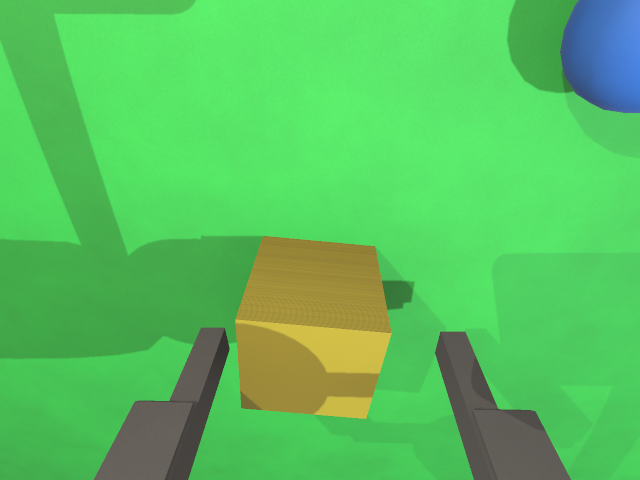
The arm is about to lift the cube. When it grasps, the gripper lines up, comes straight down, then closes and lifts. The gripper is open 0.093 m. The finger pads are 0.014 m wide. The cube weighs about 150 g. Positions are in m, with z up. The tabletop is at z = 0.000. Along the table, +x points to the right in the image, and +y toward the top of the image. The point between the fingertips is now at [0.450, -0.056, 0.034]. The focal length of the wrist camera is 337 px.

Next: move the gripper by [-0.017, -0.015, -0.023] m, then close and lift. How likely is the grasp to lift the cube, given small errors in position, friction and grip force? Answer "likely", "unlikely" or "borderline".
likely

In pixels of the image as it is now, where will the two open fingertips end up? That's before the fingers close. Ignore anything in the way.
[212, 322] and [387, 325]
